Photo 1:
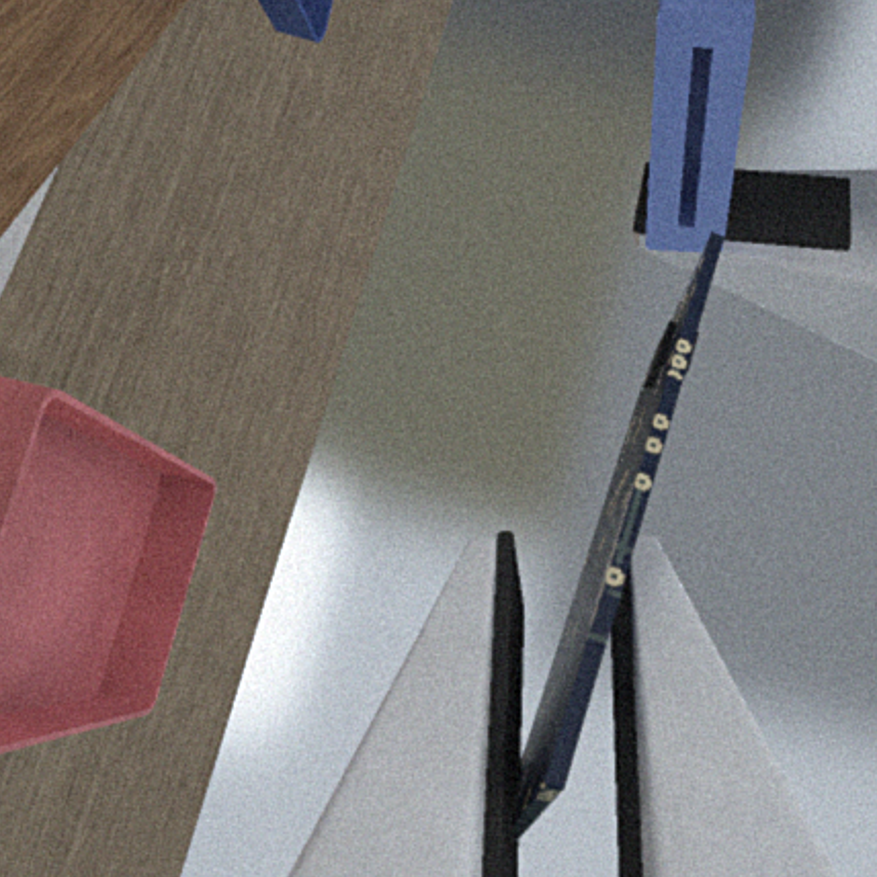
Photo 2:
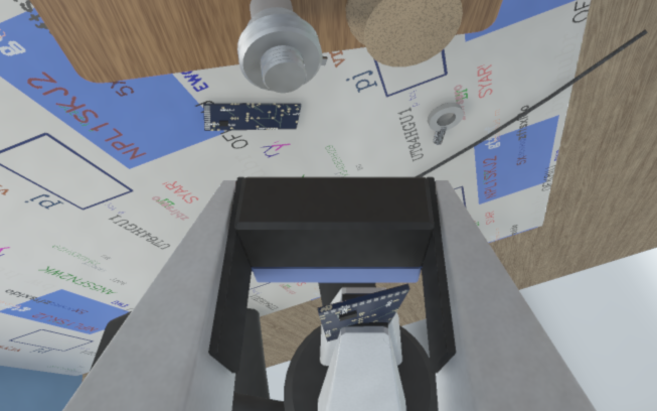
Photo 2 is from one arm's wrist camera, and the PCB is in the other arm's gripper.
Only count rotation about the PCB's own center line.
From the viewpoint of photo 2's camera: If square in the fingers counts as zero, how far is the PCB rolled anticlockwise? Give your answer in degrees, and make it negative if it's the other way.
14.9

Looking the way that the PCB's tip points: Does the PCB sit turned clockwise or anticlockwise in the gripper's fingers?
clockwise
